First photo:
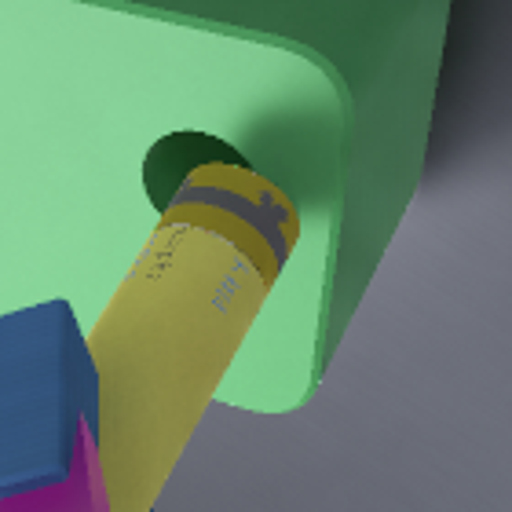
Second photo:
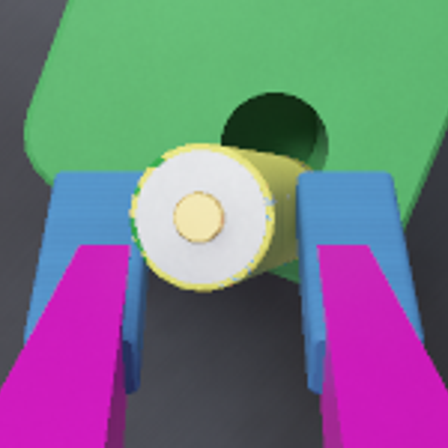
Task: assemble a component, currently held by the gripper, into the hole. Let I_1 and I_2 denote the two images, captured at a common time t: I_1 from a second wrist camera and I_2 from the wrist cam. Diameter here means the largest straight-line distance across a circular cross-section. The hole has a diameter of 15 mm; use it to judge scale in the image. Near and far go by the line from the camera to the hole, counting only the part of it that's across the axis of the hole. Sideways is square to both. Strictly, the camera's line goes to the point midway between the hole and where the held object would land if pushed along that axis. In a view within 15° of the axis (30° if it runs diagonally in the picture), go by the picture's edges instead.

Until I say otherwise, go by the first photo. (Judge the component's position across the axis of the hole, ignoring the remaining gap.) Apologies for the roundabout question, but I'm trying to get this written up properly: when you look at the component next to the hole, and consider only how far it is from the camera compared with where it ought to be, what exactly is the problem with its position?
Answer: It's too close to the camera

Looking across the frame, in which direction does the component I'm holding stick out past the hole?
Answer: To the right.

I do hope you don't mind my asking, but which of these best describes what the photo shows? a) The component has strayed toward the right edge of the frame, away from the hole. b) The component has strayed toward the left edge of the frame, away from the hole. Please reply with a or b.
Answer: a

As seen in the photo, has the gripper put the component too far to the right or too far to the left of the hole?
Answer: It has put it too far to the right.

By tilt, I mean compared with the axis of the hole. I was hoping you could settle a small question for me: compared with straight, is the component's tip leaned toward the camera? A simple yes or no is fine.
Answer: Yes
